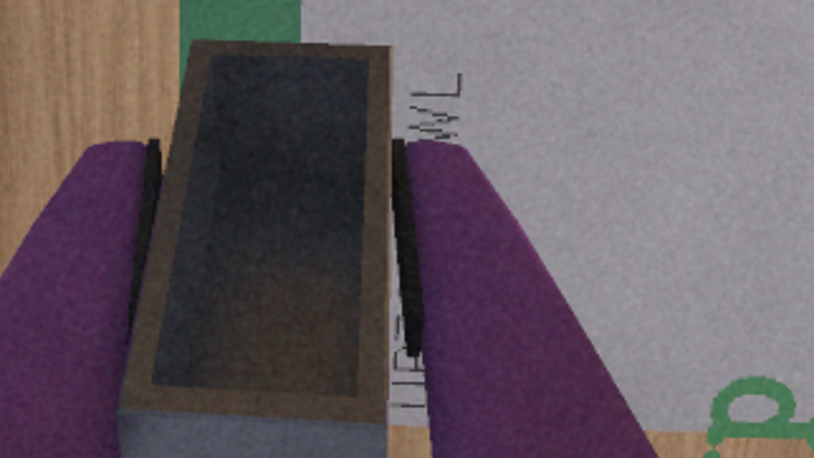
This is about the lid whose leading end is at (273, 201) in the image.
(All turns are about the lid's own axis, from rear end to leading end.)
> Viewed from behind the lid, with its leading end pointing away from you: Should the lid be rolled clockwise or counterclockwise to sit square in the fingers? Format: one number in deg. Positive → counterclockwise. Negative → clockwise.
-4.9
